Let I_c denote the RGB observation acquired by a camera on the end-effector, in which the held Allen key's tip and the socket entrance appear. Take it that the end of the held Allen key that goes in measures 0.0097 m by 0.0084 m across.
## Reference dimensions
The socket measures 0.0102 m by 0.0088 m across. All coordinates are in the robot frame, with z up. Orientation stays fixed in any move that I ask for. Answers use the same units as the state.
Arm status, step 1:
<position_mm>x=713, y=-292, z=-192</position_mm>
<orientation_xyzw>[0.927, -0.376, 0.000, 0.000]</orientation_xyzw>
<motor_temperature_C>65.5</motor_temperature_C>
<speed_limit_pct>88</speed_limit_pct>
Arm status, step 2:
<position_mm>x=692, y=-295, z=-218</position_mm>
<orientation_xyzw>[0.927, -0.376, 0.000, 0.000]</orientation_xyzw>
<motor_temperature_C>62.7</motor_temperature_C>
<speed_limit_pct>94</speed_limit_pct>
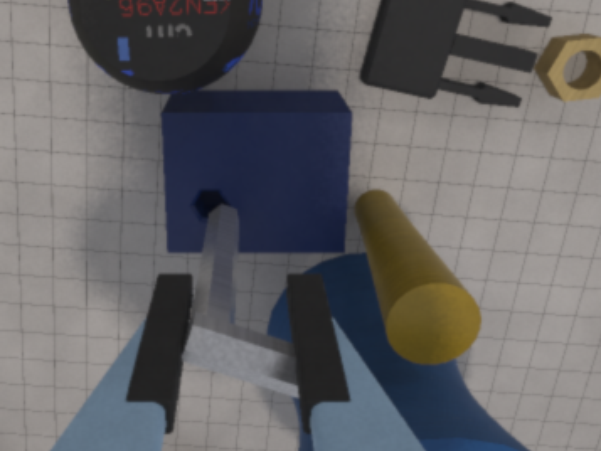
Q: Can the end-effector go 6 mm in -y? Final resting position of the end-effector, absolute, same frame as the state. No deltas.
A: x=692, y=-301, z=-218
